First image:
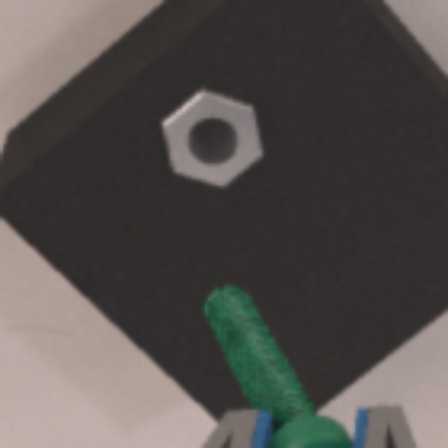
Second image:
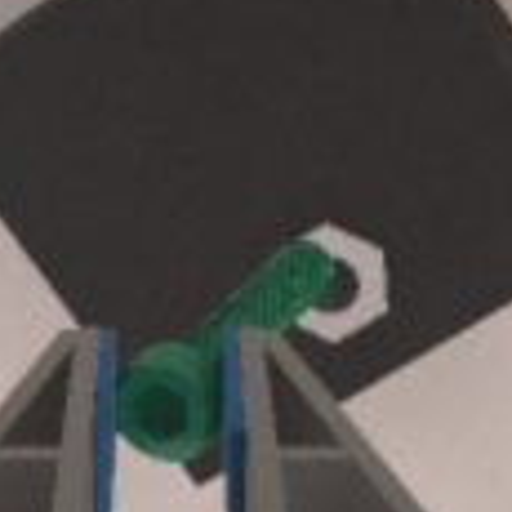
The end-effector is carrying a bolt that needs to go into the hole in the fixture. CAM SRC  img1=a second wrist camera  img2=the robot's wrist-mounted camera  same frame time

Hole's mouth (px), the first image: (213, 141)
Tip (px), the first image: (227, 307)
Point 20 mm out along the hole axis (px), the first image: (215, 195)
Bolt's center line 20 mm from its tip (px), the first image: (267, 380)
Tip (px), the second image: (307, 267)
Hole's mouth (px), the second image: (329, 285)
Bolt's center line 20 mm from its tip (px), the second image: (242, 331)
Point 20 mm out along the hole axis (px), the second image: (313, 347)
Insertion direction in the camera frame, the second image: [0.15, -0.34, 0.93]
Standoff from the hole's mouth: 28.4 mm
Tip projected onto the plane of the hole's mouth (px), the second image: (330, 187)
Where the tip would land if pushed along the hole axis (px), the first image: (223, 218)

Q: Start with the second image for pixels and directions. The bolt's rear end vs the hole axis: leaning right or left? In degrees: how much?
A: Left, 12 degrees

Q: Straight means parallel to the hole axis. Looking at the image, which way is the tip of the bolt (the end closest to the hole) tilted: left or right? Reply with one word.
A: right

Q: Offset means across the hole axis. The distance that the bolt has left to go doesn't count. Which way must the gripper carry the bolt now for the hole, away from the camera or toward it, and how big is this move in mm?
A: Away from the camera, 11.3 mm.

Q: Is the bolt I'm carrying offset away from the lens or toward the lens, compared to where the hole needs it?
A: It's offset toward the lens.

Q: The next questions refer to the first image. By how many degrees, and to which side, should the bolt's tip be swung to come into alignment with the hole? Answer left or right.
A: 12 degrees, right

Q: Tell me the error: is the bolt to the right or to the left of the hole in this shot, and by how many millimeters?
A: To the right, 0.9 millimeters

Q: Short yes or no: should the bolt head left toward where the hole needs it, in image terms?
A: Yes
